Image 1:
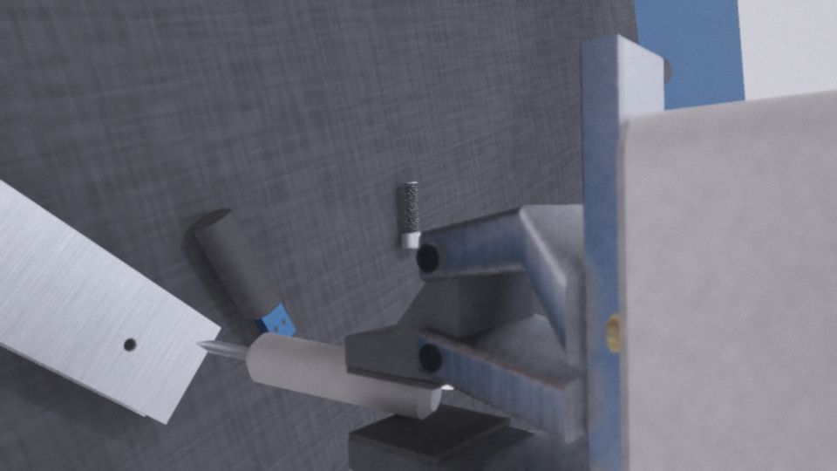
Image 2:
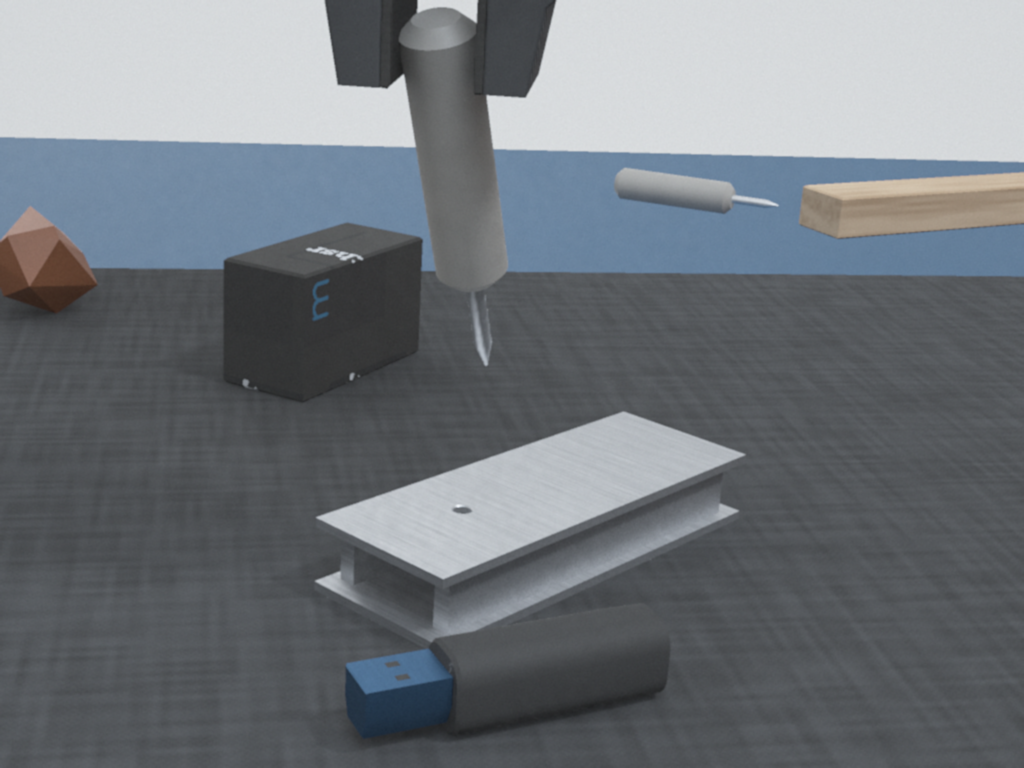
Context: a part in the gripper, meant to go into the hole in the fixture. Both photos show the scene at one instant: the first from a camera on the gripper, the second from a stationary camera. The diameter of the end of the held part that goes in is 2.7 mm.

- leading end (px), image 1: (196, 343)
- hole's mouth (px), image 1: (130, 345)
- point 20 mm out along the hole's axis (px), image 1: (173, 354)
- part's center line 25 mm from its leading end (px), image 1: (295, 363)
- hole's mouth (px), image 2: (462, 509)
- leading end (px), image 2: (486, 364)
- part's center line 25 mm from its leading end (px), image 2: (465, 222)
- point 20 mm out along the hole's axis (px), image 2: (468, 388)
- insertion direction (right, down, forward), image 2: [-0.06, 0.94, 0.33]
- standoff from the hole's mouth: 25.0 mm
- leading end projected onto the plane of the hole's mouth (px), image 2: (477, 517)
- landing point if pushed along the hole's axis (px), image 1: (140, 332)
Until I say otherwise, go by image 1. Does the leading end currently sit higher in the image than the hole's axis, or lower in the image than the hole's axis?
higher
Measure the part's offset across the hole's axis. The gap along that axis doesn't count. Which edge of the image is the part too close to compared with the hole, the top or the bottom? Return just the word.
top
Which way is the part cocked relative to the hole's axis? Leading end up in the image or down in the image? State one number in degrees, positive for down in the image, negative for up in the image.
0
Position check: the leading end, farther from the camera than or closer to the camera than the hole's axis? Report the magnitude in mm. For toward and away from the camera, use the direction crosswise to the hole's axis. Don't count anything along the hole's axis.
1.5 mm farther
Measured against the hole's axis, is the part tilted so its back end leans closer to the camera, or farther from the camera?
farther
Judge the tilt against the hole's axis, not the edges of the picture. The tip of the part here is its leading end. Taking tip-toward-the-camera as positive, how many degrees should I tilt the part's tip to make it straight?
-21 degrees
